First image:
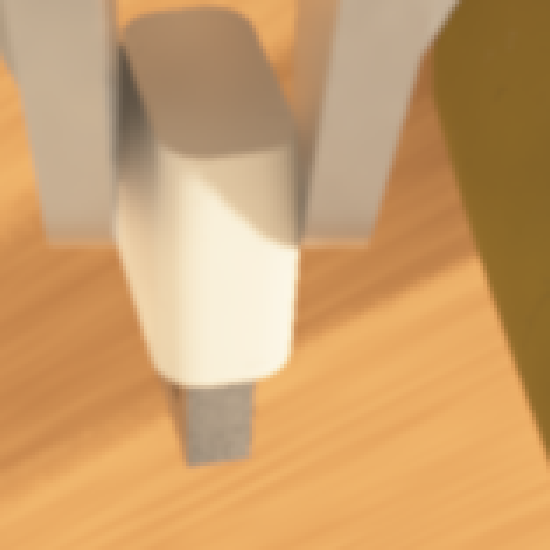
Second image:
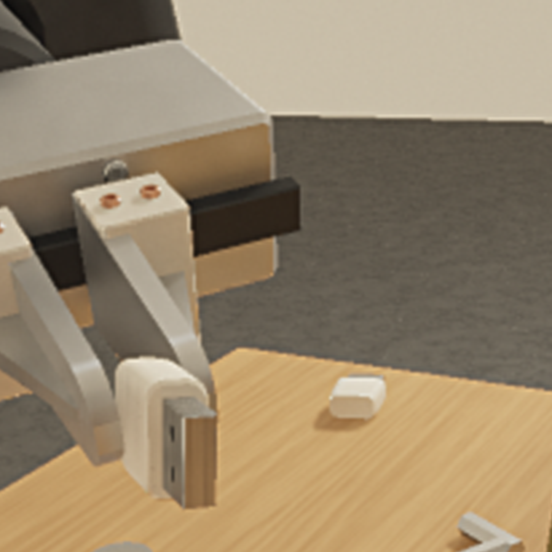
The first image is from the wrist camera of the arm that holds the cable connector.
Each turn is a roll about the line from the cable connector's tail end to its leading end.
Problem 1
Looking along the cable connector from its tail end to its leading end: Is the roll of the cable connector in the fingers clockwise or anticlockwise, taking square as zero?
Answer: anticlockwise

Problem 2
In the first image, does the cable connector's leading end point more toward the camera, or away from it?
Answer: away
